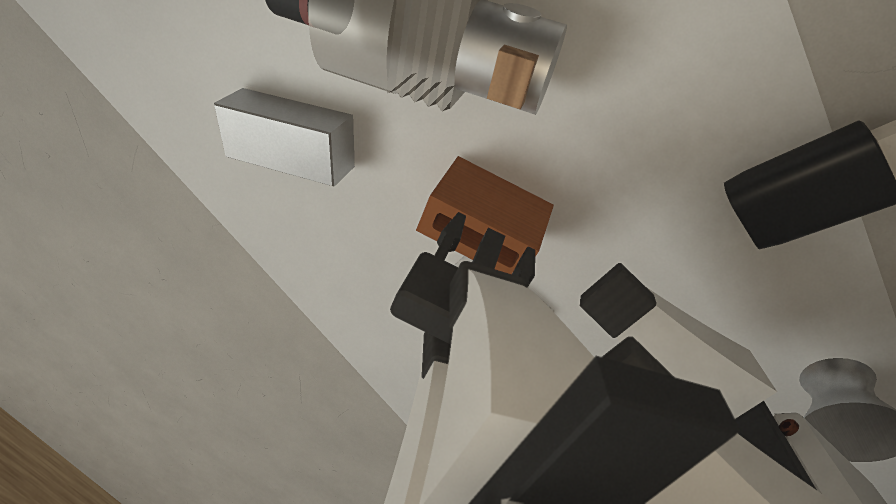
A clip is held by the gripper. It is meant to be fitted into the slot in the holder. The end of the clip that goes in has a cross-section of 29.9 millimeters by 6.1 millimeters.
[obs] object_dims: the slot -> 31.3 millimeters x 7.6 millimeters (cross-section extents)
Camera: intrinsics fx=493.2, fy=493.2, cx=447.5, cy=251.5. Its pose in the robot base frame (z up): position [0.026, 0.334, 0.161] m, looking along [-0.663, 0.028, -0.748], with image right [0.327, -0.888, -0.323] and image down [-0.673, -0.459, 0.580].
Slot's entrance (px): [475, 240]
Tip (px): [493, 238]
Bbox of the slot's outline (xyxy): [431, 211, 520, 268]
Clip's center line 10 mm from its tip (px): [486, 254]
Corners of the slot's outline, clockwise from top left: [437, 211], [520, 254], [511, 268], [431, 227]
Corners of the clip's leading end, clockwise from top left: [458, 211], [536, 250], [527, 264], [450, 226]
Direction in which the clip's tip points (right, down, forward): [0.26, -0.51, 0.82]
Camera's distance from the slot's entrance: 16.9 cm
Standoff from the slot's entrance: 9.2 mm
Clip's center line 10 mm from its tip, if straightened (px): [484, 257]
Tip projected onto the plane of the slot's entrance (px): [500, 222]
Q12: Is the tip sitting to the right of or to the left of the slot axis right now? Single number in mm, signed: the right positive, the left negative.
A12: 4.9
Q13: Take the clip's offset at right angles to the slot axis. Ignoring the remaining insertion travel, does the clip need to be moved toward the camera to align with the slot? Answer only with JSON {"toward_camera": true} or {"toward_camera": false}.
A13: {"toward_camera": false}
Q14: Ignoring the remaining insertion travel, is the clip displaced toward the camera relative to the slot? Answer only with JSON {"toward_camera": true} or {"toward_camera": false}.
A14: {"toward_camera": true}
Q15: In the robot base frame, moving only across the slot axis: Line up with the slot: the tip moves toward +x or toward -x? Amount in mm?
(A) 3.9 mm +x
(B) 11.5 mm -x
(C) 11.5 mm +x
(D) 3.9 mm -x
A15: B
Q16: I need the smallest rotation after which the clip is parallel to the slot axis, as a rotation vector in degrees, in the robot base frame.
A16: [-2, -7, 0]
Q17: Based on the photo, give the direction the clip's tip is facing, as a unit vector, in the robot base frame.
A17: [-0.12, 0.03, -0.99]
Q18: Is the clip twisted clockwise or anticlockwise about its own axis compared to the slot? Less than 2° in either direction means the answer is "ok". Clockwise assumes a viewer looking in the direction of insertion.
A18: ok
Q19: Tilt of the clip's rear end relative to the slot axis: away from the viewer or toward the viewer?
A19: Toward
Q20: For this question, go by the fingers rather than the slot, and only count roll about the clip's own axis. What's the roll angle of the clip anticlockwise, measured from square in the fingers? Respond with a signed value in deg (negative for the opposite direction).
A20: 0
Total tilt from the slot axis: 7°
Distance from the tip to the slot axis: 12.4 mm
